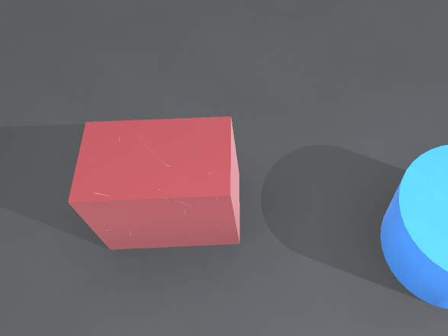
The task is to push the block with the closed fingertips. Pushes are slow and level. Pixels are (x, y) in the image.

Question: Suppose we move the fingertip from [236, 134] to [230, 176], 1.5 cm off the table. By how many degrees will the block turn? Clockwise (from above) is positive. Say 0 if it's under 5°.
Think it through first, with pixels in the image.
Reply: In the image, it goes mostly down.
The center of mass is at [167, 186]. Projected to the push's height, it's at [172, 197].
The push's line passes right of the center of mass.
Pushing down, right of the center of mass, turns it clockwise.
Answer: 21
